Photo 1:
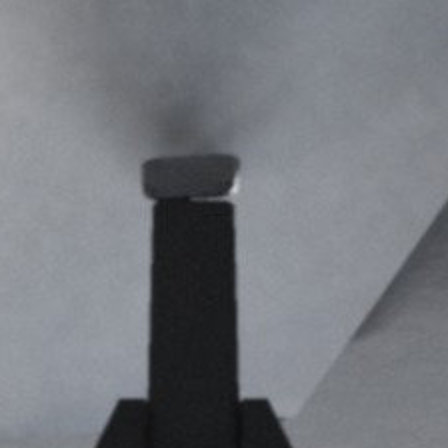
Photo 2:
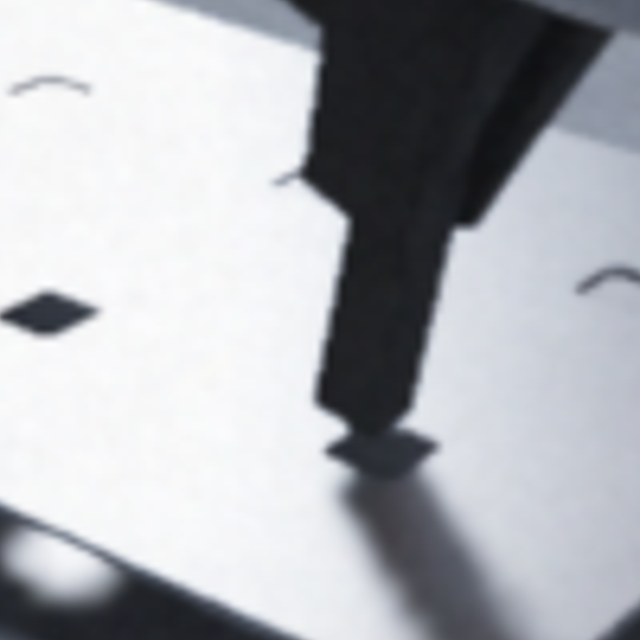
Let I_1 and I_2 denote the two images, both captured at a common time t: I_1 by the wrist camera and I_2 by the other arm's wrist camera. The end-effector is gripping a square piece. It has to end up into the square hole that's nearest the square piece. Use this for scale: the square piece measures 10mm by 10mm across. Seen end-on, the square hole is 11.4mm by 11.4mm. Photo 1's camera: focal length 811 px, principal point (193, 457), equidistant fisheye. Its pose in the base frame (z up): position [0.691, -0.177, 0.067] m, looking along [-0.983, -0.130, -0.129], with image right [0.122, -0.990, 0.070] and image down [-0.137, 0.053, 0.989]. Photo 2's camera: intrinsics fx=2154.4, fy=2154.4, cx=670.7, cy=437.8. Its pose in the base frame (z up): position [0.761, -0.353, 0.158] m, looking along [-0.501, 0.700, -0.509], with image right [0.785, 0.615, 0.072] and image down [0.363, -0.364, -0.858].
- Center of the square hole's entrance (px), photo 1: (190, 178)
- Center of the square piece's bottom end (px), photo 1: (193, 221)
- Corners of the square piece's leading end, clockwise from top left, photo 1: (151, 198), (235, 198), (231, 242), (155, 242)
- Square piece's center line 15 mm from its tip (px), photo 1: (193, 328)
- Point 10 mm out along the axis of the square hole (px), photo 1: (195, 252)
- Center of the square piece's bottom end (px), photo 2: (361, 408)
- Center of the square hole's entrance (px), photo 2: (381, 448)
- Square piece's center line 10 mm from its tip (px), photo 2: (376, 339)
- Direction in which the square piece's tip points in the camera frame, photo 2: [-0.25, 0.82, 0.52]
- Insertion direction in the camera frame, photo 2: [-0.07, 0.86, 0.51]
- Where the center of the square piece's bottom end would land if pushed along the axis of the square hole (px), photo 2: (361, 440)
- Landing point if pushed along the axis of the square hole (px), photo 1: (190, 189)
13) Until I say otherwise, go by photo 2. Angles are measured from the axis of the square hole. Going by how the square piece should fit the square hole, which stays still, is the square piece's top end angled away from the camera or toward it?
The top end is angled 3 degrees toward the camera.
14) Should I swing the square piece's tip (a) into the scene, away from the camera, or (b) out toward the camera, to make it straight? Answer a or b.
b
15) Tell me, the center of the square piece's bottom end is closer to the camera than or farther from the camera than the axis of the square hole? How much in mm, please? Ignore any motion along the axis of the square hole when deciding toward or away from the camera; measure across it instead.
1.8 mm farther
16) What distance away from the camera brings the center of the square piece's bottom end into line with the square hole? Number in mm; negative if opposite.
-1.8
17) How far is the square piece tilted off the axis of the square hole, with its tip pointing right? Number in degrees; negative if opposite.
-10
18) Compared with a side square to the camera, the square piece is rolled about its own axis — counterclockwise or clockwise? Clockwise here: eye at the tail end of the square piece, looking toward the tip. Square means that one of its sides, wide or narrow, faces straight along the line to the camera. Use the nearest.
Clockwise
